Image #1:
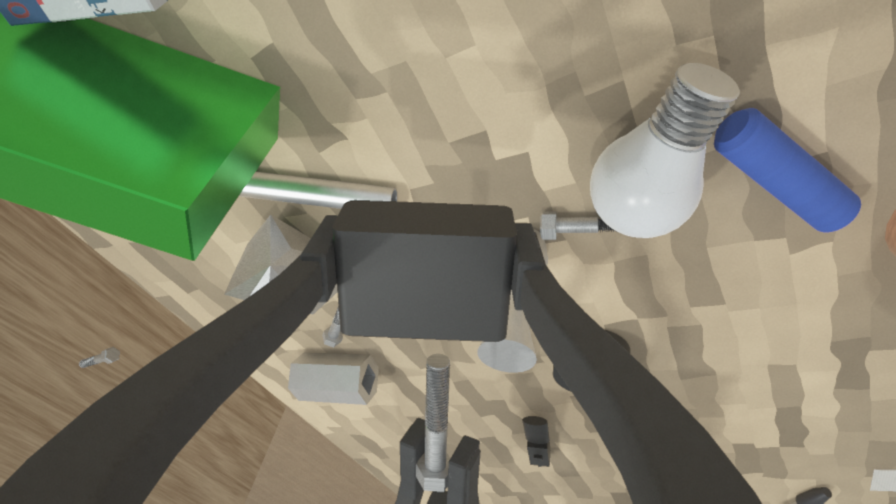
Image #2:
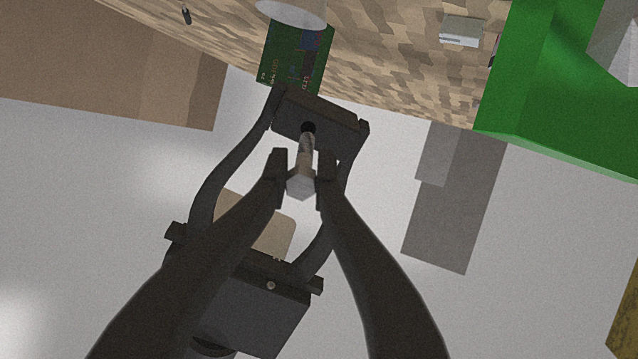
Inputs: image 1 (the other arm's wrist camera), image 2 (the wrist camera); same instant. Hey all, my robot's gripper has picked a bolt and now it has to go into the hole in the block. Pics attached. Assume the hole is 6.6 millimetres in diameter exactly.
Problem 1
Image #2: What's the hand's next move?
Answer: It's lined up and straight, so slide it straight in.
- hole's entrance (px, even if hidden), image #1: (440, 321)
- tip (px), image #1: (438, 360)
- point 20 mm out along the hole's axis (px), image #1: (438, 387)
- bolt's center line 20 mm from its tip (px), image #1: (436, 421)
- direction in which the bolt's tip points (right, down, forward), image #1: [0.03, -0.88, -0.47]
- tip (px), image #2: (307, 138)
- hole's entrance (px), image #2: (308, 128)
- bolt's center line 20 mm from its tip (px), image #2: (304, 158)
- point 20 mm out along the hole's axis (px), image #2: (305, 146)
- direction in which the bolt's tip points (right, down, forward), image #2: [0.02, -0.45, 0.89]
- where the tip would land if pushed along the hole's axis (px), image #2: (308, 128)
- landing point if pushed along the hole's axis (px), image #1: (439, 321)
